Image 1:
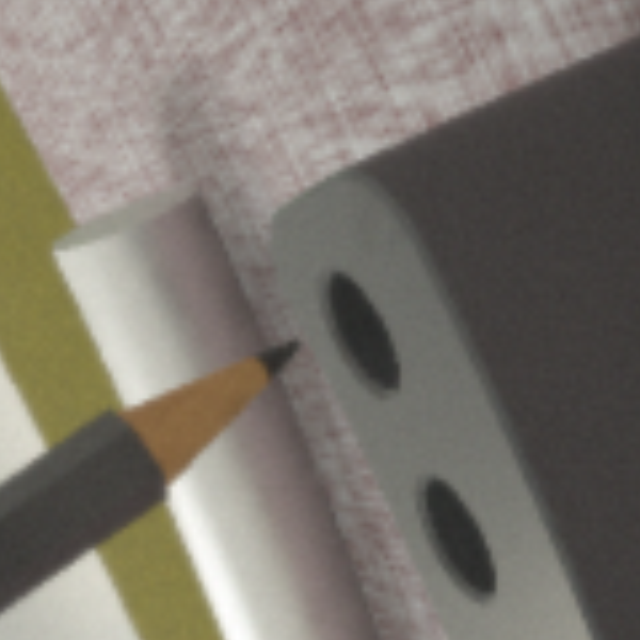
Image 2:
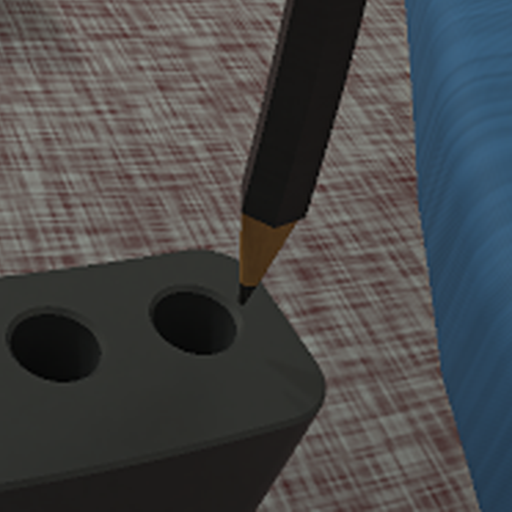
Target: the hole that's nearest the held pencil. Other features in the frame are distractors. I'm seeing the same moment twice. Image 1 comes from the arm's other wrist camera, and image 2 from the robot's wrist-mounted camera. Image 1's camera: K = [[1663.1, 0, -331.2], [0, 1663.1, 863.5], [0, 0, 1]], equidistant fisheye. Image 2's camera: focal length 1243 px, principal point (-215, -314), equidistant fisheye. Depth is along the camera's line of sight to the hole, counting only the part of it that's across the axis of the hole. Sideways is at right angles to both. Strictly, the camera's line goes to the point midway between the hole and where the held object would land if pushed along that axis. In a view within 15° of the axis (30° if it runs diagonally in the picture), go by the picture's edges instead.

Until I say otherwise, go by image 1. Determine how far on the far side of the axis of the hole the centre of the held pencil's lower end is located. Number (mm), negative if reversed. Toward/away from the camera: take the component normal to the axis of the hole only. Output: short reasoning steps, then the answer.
Image 1: leading end at (298, 343), hole at (358, 334)
Image 2: leading end at (242, 302), hole at (196, 319)
Let g be the gap along the axis, d the offset away from image 1's camera, and s the offset downward in image 1
s ≈ -1.7 mm
In image 1 it looks 5.1 mm out along the axis: 0.93 g + 0.38 d = 5.1
In image 2 it looks 4.5 mm across the axis (right is positive): -0.73 d - 0.68 s = 4.5
Solving: g = 7.4 mm, d = -4.6 mm
=> -4.6

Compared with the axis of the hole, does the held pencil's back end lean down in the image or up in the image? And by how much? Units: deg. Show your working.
Leading end at (298, 343)
20 mm back along its center line: (118, 467)
If it were straight, that would be at (104, 441)
The difference has a component of 28.9 px down in the image
At about 11.75 px/mm, that's 28.9 / 11.75 = 2.5 mm
Its back end leans asin(2.5 / 20) = 7° that way, so its leading end points up in the image
=> Down, 7°

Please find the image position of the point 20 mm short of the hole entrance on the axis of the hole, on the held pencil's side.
(174, 427)

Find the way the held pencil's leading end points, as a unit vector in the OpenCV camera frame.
[0.81, -0.56, -0.17]

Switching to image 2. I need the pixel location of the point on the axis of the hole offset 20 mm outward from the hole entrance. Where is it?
(246, 210)

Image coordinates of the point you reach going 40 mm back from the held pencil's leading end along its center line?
(313, 53)

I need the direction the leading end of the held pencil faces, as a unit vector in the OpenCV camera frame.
[0.00, 0.95, 0.32]

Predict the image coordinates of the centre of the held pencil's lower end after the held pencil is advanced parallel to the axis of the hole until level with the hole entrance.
(223, 340)

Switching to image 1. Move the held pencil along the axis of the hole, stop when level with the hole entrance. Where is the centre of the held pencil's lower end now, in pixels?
(366, 309)

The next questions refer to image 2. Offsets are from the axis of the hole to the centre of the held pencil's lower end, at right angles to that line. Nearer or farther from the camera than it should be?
nearer

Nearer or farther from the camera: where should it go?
farther
